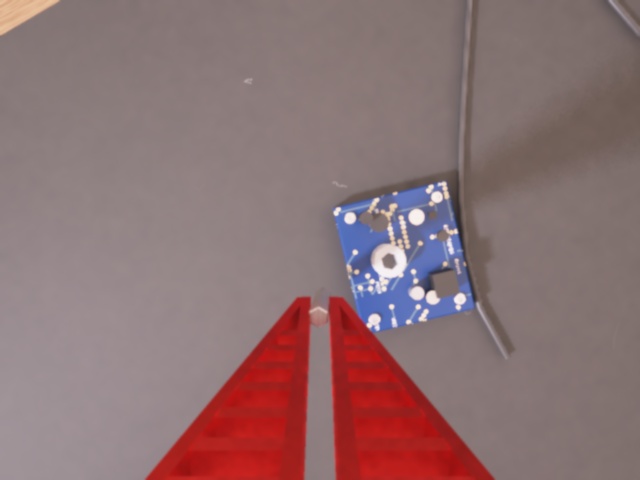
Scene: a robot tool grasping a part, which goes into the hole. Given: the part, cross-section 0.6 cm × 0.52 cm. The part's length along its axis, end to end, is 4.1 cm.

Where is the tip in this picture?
(323, 294)
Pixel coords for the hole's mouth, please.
(390, 261)
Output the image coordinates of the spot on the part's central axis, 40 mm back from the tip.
(318, 316)
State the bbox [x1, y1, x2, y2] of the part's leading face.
[316, 287, 330, 302]
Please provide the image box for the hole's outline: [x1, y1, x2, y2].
[381, 252, 398, 269]
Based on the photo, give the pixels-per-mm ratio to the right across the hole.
2.7
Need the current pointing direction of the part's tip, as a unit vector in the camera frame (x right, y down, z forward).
[0.04, -0.03, 1.00]
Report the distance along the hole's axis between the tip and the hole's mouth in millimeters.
Unclear when looking along the axis: about 0 to 6 mm. A side view would settle it.
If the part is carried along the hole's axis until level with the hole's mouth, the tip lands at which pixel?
(323, 294)
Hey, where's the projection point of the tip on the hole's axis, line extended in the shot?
(390, 261)
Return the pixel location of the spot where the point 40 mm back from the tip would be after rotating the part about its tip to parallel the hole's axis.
(325, 319)
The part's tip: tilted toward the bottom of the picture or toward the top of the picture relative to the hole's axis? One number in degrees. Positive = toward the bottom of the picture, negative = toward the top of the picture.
+1
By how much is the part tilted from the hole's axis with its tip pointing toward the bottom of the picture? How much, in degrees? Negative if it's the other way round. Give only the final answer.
+1
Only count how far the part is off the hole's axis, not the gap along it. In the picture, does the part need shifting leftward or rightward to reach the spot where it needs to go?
It needs shifting rightward.
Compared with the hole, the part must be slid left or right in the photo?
Right
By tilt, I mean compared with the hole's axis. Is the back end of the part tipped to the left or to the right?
left
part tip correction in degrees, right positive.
-3
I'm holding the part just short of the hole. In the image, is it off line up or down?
down
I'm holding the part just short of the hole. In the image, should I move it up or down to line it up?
up
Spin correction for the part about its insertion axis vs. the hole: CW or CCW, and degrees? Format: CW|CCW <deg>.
CCW 14
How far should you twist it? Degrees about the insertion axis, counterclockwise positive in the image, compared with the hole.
+14
